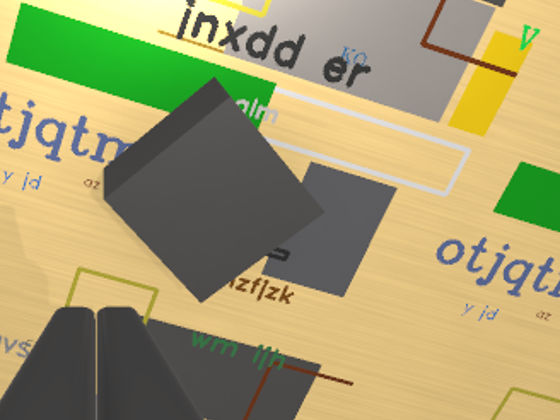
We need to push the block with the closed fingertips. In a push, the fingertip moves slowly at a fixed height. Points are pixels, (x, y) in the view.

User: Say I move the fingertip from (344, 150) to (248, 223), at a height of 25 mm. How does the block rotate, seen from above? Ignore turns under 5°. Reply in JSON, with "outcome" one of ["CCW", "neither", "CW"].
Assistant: {"outcome": "CW"}

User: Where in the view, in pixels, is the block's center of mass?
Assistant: (207, 189)

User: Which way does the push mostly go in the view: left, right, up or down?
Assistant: left
